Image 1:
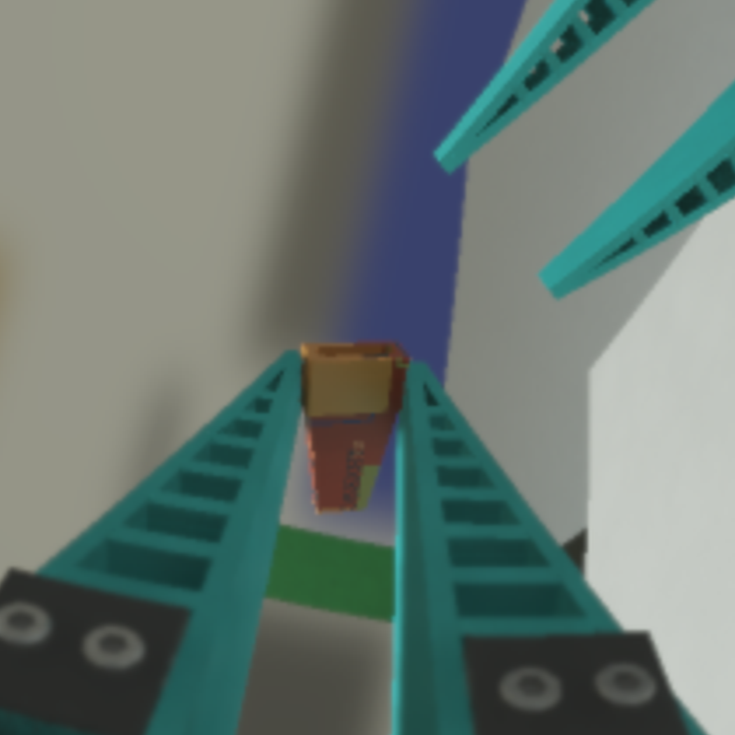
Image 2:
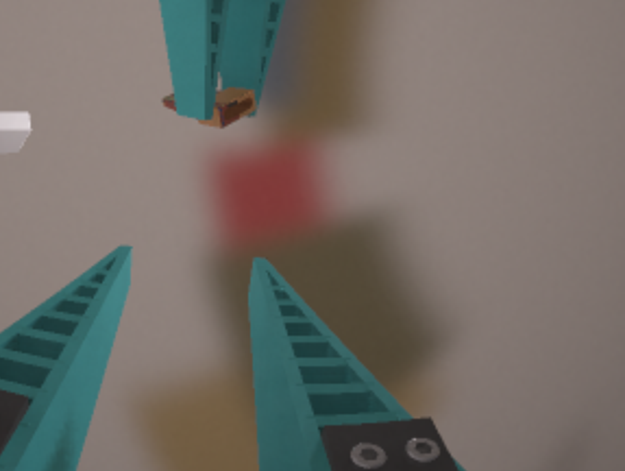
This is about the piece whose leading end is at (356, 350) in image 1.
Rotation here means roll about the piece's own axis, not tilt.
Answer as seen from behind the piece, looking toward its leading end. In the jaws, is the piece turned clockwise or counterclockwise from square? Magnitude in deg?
clockwise, 18°
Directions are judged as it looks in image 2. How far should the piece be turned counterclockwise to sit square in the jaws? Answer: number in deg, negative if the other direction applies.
-18
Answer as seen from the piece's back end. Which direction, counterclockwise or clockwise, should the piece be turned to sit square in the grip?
counterclockwise
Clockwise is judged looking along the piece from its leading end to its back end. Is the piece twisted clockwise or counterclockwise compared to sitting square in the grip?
counterclockwise
